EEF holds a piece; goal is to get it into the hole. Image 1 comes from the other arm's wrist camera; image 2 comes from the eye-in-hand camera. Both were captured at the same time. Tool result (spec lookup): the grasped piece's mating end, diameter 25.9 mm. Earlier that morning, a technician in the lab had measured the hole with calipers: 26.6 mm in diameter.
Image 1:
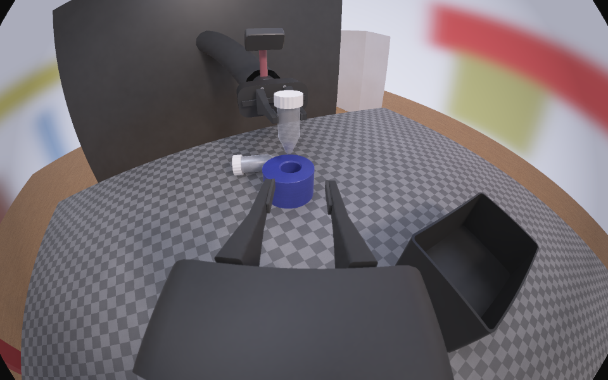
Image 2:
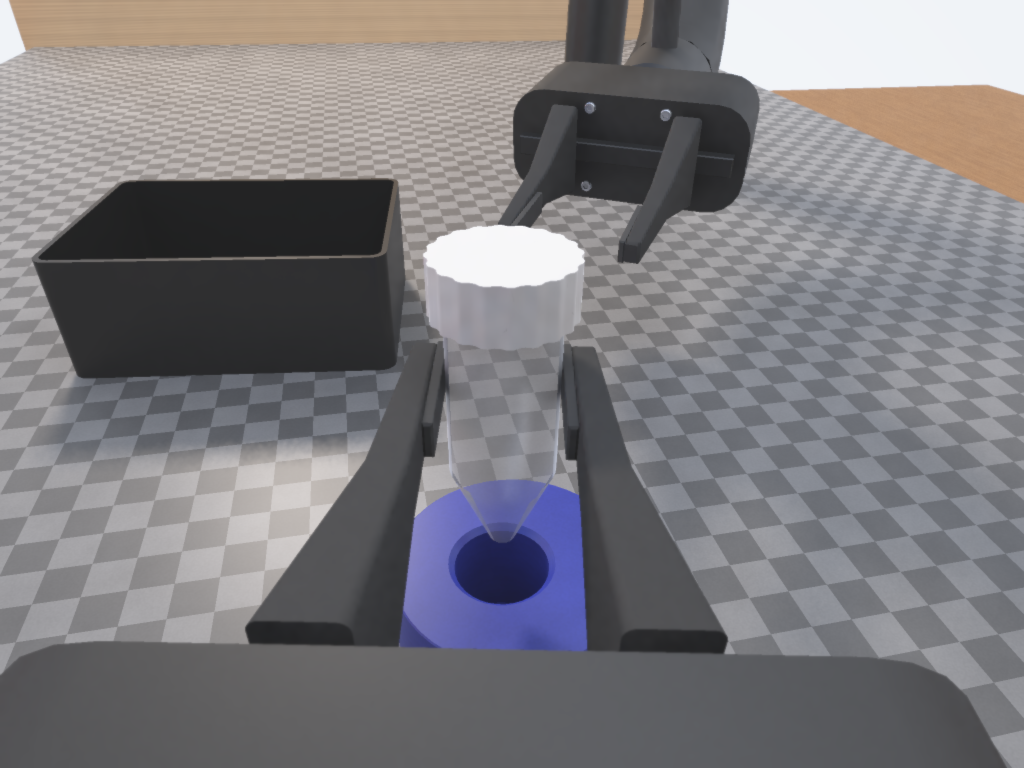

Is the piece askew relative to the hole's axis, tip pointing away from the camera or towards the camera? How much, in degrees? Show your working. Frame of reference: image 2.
If it were straight, the piece would be seen about 44° from end-on
It's seen about 45° from end-on
Its top leans 45 - 44 = 1° away from the camera, so its tip points towards the camera
=> 1° towards
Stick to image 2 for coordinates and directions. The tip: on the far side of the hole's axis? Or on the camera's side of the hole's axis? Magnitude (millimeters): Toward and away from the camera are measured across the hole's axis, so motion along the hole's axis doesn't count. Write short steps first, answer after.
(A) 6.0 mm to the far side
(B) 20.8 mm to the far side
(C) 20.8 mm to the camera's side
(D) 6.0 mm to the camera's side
Image 2: tip at [502, 533], hole at [501, 561]
Image 1: tip at [289, 152], hole at [290, 166]
Let g be the gap along the axis, d the offset away from image 2's camera, and s the offset to the right in image 2
s ≈ 0.0 mm
In image 2 it looks 7.0 mm out along the axis: 0.66 g + 0.75 d = 7.0
In image 1 it looks 17.7 mm out along the axis: 0.84 g - 0.52 d - 0.14 s = 17.7
Solving: g = 17.4 mm, d = -6.0 mm
=> D
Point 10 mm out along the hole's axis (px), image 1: [290, 159]
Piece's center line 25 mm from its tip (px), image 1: [288, 135]
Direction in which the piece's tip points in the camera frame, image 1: [-0.03, 0.76, 0.65]
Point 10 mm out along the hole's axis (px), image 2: [502, 536]
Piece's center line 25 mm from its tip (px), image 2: [502, 457]
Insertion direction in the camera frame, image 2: [-0.02, 0.83, 0.56]
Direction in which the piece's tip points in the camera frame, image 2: [-0.02, 0.85, 0.53]
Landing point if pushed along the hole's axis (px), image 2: [501, 578]
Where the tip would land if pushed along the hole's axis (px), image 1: [289, 164]
